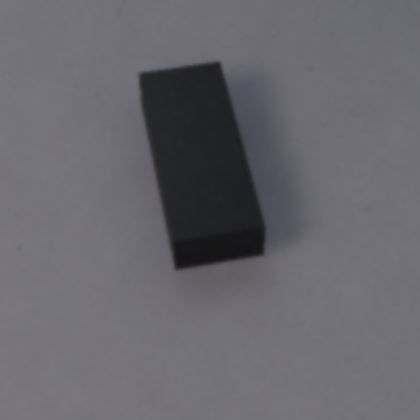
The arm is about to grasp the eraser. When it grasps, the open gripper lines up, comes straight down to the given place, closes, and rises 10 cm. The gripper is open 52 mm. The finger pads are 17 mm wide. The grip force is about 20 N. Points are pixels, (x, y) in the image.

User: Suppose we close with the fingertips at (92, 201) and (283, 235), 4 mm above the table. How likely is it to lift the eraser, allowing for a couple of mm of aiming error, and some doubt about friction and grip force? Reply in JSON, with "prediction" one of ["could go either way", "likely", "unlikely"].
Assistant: {"prediction": "likely"}
